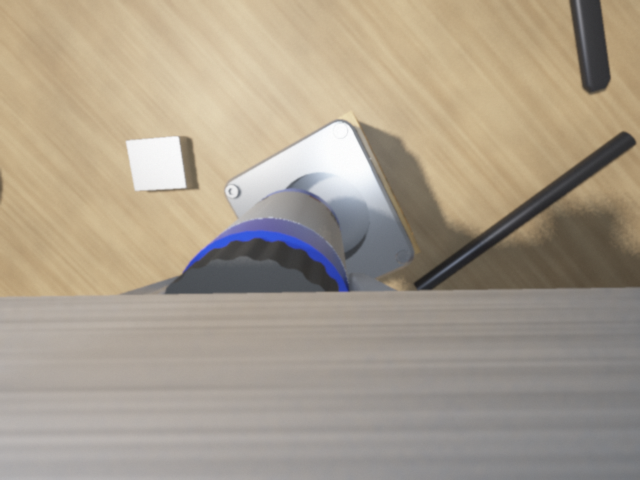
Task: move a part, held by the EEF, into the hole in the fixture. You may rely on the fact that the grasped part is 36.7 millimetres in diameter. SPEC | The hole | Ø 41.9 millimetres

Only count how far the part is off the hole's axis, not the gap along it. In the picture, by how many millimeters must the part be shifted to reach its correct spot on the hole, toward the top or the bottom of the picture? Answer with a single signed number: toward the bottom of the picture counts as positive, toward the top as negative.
-2.1 mm

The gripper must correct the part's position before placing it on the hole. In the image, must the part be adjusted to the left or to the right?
To the right

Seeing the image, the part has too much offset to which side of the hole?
The left

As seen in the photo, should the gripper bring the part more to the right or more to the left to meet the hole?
It should bring it more to the right.

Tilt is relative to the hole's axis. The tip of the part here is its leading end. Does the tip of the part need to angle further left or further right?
Further right
